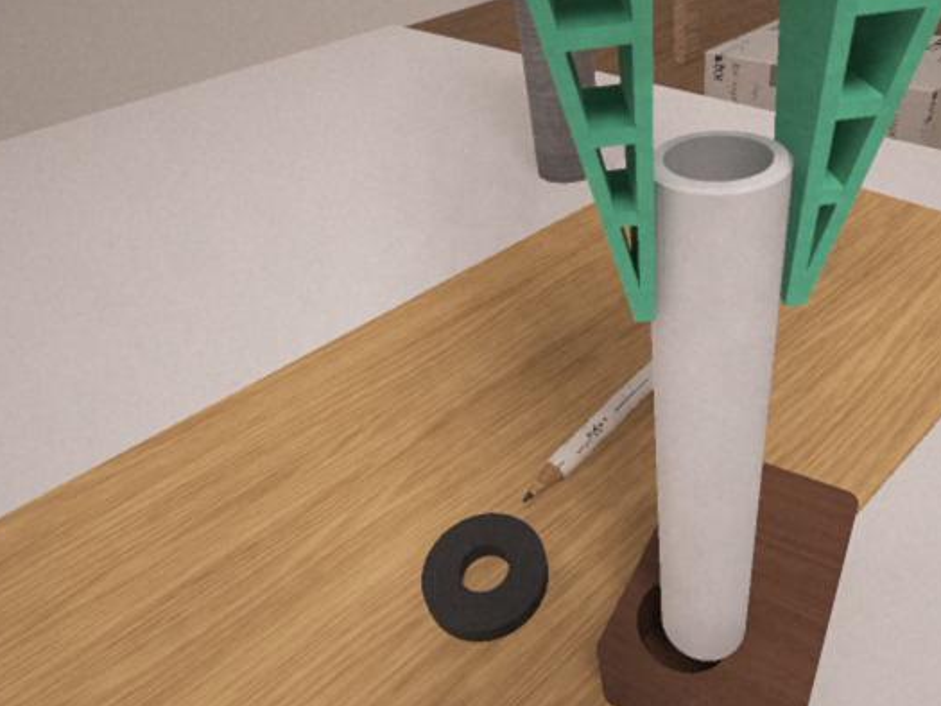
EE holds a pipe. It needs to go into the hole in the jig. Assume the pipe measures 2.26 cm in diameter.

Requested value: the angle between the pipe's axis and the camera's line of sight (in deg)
28 degrees
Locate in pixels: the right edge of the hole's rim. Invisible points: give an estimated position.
[733, 629]
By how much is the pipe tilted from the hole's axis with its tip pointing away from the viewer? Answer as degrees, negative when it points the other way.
0
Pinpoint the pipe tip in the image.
[703, 618]
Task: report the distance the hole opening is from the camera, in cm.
21.0 cm
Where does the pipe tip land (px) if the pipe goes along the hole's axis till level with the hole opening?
[702, 621]
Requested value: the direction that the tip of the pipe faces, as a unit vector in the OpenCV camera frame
[0.12, 0.81, 0.57]
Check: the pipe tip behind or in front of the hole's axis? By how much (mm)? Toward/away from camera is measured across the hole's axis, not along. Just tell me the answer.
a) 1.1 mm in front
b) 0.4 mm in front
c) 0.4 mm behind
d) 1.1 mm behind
d
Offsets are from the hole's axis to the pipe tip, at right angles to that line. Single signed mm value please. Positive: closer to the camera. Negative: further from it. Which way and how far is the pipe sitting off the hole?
-1.1
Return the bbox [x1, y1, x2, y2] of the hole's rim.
[636, 577, 733, 673]
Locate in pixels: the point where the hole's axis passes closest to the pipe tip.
[684, 619]
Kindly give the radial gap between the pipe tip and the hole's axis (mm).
5.1 mm
